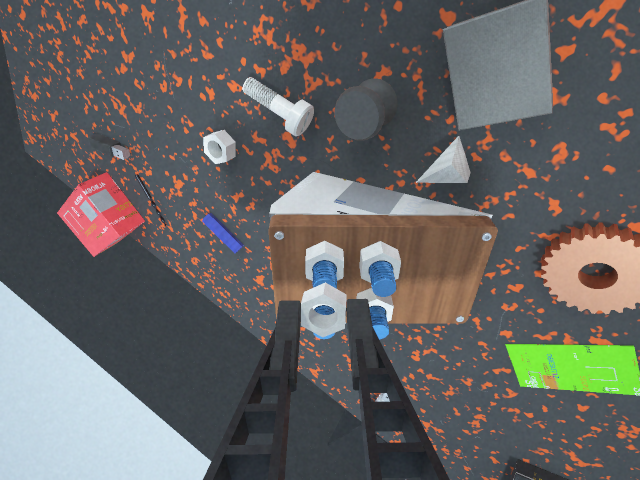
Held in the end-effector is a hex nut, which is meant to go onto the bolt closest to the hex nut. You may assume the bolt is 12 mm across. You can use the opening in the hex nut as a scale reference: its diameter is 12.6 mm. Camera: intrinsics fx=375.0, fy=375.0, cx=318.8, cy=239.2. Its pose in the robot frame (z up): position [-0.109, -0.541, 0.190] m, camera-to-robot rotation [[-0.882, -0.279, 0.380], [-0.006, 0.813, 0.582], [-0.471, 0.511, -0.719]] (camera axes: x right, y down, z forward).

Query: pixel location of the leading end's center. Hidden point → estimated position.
(325, 303)
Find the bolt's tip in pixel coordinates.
(324, 288)
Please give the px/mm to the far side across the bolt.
1.5
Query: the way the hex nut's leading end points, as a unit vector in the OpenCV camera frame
[0.10, -0.39, 0.92]
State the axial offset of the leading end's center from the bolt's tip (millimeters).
10 mm
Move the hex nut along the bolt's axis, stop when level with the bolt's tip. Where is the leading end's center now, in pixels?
(324, 288)
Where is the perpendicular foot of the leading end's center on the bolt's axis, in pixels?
(325, 303)
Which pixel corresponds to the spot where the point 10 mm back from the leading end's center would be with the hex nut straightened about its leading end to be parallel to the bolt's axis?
(325, 320)
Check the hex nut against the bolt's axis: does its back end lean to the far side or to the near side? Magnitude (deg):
Near side, 13°
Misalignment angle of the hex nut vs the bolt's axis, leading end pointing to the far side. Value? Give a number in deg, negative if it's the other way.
13
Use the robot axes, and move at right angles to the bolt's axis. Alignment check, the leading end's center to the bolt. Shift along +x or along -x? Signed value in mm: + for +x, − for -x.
0
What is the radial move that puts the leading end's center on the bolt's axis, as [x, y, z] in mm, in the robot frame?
[0.0, -0.1, 0.0]
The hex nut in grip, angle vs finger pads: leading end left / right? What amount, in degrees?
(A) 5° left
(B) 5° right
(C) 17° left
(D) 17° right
B
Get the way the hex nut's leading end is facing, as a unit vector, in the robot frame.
[0.37, 0.22, -0.90]
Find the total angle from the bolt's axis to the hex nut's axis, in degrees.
14°
